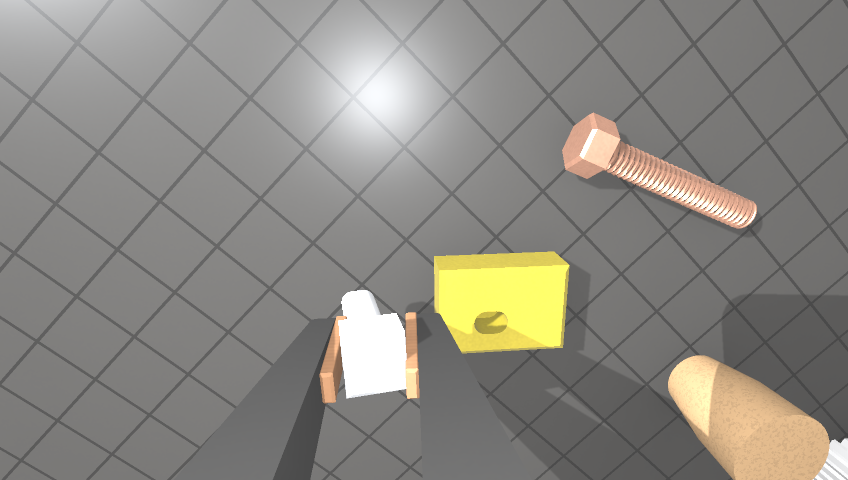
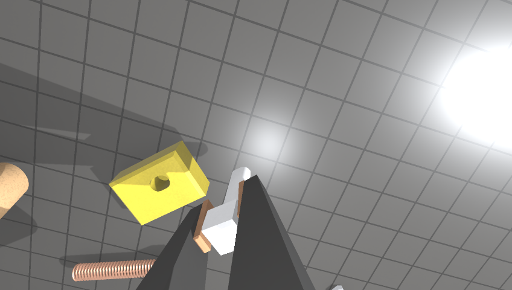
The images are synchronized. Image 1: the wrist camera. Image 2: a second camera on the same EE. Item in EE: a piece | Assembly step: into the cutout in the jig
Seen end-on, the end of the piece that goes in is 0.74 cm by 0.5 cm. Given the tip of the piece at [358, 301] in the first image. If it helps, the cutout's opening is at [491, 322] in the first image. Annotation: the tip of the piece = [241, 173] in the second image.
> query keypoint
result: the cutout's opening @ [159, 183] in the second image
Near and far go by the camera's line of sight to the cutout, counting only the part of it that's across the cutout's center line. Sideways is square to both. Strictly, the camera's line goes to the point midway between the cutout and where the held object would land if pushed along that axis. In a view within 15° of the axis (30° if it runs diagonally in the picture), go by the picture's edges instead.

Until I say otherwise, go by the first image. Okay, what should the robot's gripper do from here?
Swing the piece's back end 8° to the left and 2° away from the viewer, pivoting on its tip. Move the piece 29.3 mm to the right and 15.5 mm away from the viewer. Then slide it straight in.
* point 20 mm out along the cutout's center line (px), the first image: [512, 365]
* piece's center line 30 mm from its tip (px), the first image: [374, 359]
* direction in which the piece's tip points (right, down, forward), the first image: [-0.22, -0.21, 0.95]
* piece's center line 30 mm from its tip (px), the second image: [227, 233]
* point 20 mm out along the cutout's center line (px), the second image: [141, 212]
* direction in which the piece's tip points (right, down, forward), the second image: [0.09, -0.48, 0.88]
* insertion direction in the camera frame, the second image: [0.01, -0.37, 0.93]
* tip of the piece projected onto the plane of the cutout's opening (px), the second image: [241, 168]
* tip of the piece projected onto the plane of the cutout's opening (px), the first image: [358, 293]
